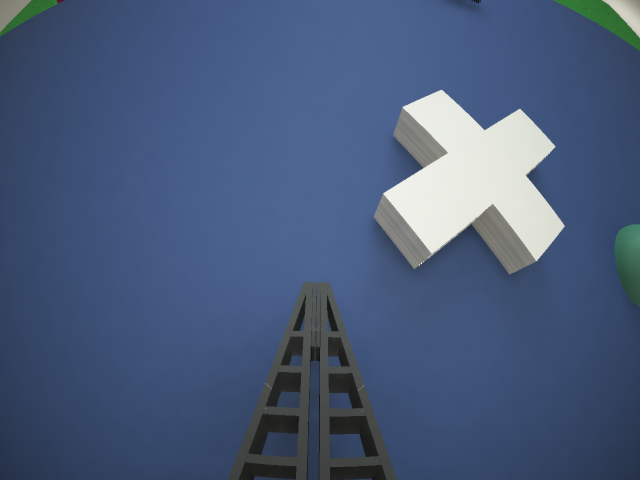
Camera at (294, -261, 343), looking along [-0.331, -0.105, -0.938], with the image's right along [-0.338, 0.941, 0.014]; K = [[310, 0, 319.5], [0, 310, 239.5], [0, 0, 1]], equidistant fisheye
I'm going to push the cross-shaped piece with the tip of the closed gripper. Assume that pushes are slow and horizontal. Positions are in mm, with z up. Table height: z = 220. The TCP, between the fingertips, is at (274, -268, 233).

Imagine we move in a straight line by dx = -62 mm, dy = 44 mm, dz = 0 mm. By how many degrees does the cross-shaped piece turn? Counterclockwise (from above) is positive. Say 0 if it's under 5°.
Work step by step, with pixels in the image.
The push goes from (316, 290) to (458, 189).
In the image, it goes mostly right.
The center of mass is at (479, 176).
The push's line passes through the center of mass.
Pushing right, through the center of mass, slides it with almost no turn.
Answer: 0

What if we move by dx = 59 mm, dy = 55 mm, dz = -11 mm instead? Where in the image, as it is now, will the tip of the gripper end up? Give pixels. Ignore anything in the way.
(397, 472)
